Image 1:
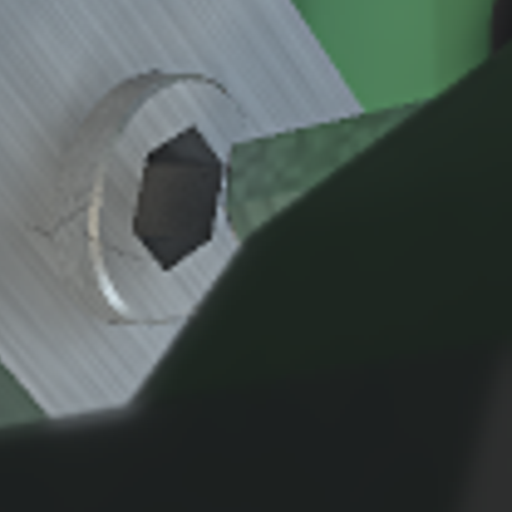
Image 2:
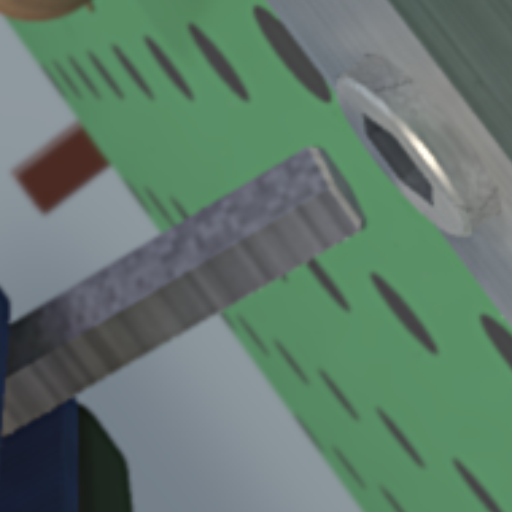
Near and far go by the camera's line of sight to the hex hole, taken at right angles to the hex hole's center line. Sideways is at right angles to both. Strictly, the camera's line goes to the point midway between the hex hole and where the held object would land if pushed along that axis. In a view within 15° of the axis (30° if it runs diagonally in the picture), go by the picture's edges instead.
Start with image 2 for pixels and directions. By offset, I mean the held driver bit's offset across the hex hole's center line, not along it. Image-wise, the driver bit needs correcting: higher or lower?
Lower
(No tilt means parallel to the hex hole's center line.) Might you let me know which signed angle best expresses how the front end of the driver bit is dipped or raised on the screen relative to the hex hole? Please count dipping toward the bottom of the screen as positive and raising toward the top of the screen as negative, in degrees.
+7°
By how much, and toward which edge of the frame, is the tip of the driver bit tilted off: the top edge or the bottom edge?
7° toward the bottom edge
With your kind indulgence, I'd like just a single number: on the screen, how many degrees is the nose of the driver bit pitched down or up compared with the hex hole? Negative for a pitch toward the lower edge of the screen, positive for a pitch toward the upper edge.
-7°
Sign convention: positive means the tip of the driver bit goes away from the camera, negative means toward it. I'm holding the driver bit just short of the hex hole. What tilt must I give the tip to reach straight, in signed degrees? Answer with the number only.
18
